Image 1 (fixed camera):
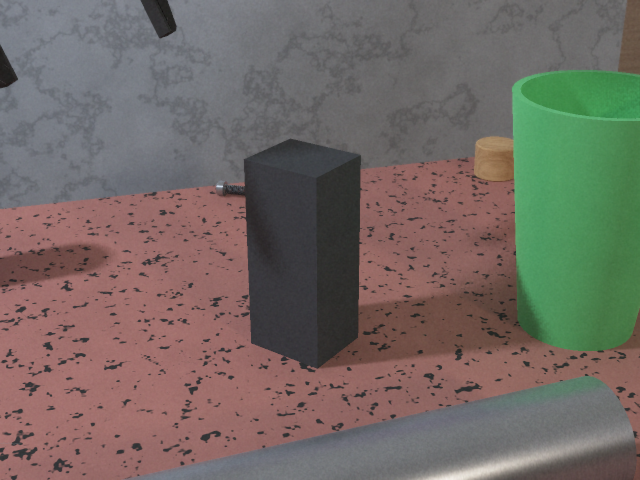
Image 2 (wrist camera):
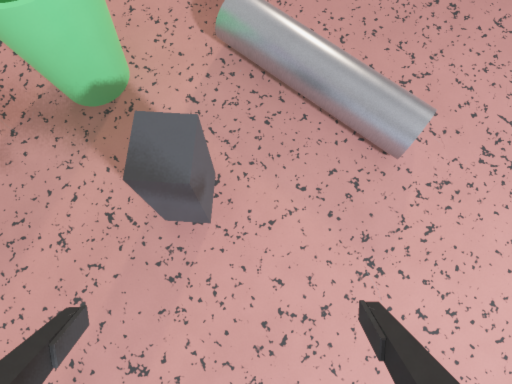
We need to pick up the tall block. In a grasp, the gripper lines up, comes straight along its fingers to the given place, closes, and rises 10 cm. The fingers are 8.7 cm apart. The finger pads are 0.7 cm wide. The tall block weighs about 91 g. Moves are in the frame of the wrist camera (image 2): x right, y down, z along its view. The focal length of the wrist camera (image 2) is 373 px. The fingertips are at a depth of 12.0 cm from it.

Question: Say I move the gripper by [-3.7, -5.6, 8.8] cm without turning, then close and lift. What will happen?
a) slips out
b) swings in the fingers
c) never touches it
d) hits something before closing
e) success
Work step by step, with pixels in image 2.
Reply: Open fingertips: [93, 161] and [248, 159]
Their height above the table: 5.9 cm
Way in: clear.
The fingers overlap it by 3.5 cm from their tips.
Width at the pads: 3.2 cm
Once gripped, the pads press on it head-on.
Weight: about 91 g
Center of mass: [178, 176]
The pads can hold that.
Answer: e

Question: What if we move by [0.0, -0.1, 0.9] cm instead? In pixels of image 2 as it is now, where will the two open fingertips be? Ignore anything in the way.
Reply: [100, 303] and [351, 298]

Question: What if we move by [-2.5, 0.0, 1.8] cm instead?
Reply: [42, 298] and [277, 294]

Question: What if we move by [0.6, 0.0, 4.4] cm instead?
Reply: [146, 281] and [343, 278]

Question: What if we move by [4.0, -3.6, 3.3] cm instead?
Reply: [221, 200] and [432, 196]

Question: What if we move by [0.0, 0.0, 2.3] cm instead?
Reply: [116, 294] and [341, 290]

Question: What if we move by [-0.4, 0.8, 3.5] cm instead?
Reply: [118, 305] and [326, 301]

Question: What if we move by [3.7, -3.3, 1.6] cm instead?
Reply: [208, 209] and [446, 205]
